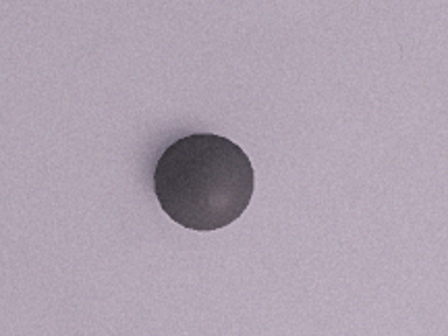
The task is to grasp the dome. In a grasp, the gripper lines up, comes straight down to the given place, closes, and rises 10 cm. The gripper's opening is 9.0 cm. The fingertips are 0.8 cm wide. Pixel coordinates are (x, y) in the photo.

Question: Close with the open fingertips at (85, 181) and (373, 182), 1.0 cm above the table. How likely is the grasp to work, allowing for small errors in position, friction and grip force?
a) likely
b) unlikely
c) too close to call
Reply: c
